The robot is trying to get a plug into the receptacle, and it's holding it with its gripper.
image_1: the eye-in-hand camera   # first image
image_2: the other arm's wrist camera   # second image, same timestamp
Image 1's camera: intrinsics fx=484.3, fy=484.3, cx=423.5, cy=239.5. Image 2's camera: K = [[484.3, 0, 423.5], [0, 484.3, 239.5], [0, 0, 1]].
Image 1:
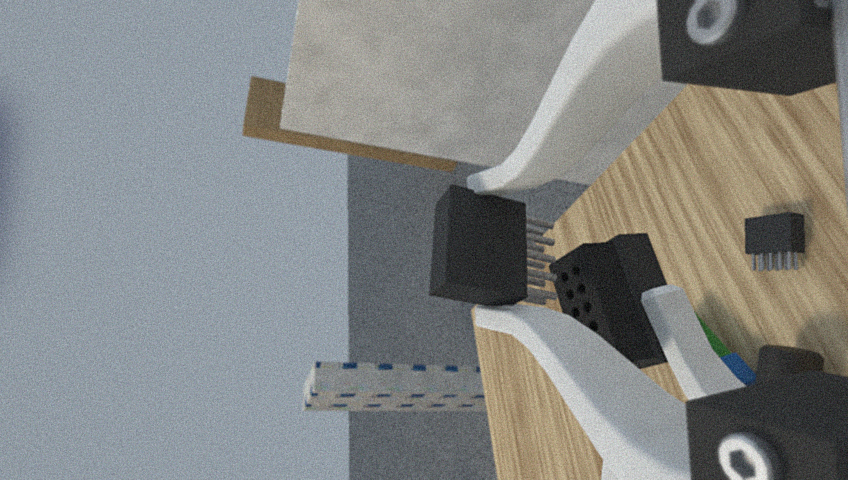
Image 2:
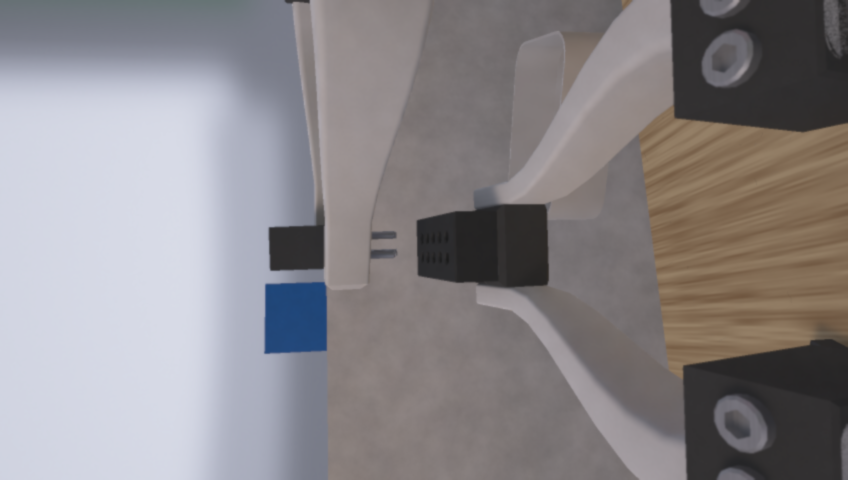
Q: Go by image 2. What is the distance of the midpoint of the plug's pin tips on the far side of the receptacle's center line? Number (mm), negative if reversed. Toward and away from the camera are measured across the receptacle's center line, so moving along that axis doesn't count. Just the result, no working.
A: 13.2
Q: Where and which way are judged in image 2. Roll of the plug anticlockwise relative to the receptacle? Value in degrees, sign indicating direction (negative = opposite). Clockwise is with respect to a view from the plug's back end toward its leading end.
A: -1
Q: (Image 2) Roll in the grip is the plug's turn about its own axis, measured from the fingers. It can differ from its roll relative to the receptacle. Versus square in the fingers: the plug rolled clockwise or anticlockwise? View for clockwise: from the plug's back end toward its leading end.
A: Anticlockwise
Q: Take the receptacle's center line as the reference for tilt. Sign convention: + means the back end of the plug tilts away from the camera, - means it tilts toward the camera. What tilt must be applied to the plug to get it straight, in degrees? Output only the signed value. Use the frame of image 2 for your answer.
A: -16
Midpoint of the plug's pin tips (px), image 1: (548, 263)
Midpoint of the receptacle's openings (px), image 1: (580, 309)
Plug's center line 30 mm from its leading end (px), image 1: (444, 240)
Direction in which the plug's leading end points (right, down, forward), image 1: [0.94, 0.21, 0.27]
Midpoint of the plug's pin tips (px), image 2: (395, 244)
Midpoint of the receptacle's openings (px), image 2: (433, 247)
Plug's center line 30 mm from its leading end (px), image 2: (288, 247)
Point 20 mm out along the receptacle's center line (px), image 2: (356, 249)
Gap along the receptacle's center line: 6.9 mm
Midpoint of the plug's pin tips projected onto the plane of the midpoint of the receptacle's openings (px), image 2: (419, 243)
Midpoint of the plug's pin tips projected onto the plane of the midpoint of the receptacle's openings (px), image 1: (569, 261)
